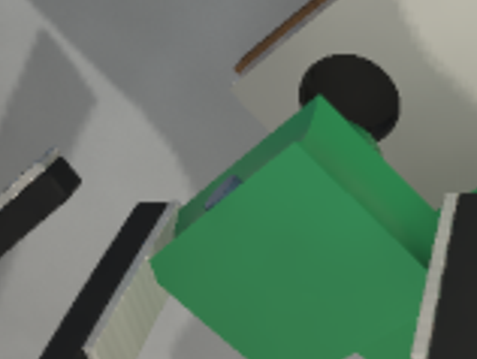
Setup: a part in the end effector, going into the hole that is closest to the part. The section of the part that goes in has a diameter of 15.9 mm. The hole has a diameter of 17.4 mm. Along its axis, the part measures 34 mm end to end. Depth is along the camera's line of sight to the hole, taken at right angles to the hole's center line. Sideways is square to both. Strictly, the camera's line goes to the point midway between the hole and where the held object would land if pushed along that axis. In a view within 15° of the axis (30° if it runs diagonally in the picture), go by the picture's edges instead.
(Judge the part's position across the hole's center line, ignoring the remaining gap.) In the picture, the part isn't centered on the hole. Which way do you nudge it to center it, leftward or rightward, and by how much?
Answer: Leftward, 2.8 mm

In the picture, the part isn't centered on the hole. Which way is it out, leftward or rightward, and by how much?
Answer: Rightward, 2.8 mm

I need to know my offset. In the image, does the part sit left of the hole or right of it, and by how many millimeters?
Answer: Right of it, 2.8 mm

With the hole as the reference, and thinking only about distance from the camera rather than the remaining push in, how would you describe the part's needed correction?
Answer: Closer to the camera

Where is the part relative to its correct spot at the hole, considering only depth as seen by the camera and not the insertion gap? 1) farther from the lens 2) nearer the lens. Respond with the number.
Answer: 1

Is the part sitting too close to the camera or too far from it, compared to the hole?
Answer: Too far
